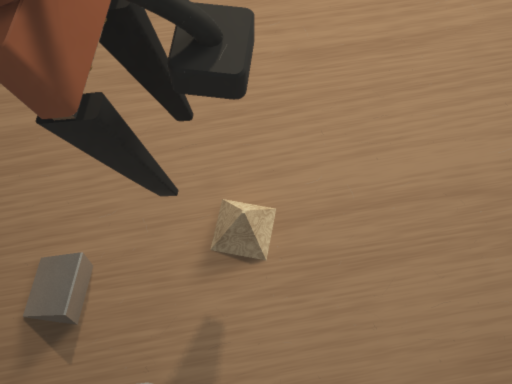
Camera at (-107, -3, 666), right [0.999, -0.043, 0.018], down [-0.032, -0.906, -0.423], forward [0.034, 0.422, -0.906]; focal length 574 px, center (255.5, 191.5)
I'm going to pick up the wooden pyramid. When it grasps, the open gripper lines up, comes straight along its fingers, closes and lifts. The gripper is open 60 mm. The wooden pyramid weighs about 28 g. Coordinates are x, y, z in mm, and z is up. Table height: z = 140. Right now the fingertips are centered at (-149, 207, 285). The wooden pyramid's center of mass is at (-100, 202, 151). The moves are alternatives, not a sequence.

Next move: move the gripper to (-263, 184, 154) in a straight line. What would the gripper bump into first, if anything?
The solid steel wedge

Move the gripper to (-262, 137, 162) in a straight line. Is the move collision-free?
No
